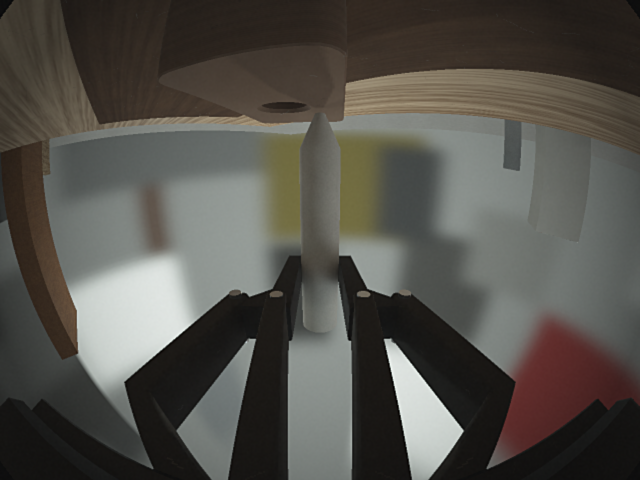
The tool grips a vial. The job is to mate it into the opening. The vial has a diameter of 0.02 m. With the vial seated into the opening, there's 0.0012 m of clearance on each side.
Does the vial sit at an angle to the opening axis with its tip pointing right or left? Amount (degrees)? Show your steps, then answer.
Tip at (320, 113)
50 mm back along its center line: (320, 212)
If it were straight, that would be at (319, 211)
The difference has a component of 0.4 px right
At about 1.96 px/mm, that's 0.4 / 1.96 = 0.2 mm
Its back end leans asin(0.2 / 50) = 0° that way
So: 0 degrees

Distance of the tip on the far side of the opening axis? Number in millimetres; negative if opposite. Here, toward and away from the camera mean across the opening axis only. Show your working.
Tip at (320, 113), opening at (284, 108)
Gap along the axis ≈ 2.6 mm
Pushed straight in, it lands at (320, 108)
Its miss has a component of 0.8 px away from the camera
Scale that way ≈ 0.43 px/mm
Offset = 0.8 / 0.43 = 1.9 mm
So: 1.9

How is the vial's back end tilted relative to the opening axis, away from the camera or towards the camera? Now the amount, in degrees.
Towards, 3 degrees

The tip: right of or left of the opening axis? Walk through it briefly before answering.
Tip at (320, 113), opening at (284, 108)
Gap along the axis ≈ 2.6 mm
Pushed straight in, it lands at (320, 108)
Its miss has a component of 35.9 px right
Scale that way ≈ 2.06 px/mm
Offset = 35.9 / 2.06 = 17.4 mm
So: Right
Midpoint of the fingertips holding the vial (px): (320, 268)
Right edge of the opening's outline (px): (307, 107)
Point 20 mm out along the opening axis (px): (283, 147)
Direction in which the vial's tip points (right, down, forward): [0.00, -0.96, -0.27]
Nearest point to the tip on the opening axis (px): (284, 113)
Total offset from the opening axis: 17.6 mm
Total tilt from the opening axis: 3 degrees
